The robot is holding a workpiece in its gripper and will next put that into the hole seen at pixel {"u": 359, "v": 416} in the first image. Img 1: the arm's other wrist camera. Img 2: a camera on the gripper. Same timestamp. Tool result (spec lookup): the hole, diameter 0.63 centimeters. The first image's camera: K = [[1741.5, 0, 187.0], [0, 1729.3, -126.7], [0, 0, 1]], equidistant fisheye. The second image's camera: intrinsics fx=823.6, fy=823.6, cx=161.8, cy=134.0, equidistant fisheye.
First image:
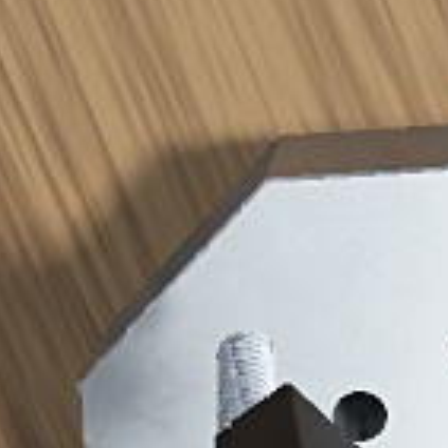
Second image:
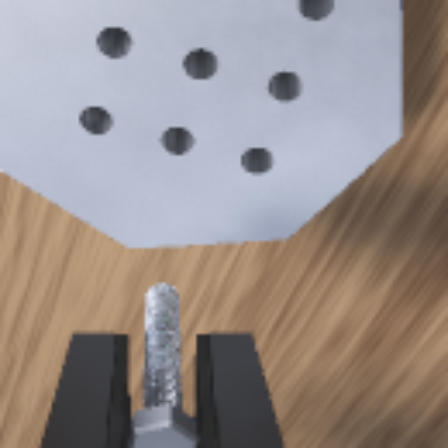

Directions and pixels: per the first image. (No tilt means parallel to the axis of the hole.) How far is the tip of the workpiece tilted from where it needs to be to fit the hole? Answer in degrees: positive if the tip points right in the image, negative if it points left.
-7°
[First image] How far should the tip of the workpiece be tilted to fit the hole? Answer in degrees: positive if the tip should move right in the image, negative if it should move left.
+7°
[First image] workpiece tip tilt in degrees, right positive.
-7
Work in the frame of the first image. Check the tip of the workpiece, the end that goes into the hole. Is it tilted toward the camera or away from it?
Toward the camera
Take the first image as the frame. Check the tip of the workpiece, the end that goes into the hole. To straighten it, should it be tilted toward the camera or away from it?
Away from it
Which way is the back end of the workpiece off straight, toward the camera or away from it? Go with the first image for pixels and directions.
Away from the camera, by 14°.
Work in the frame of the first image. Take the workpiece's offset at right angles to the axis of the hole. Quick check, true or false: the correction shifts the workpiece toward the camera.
False
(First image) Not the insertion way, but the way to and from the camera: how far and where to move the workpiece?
13.2 mm farther from the camera
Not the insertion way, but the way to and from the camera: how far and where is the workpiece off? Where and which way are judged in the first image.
13.2 mm too close to the camera
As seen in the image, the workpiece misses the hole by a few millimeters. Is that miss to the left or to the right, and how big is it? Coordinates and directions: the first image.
To the left, 13.1 mm
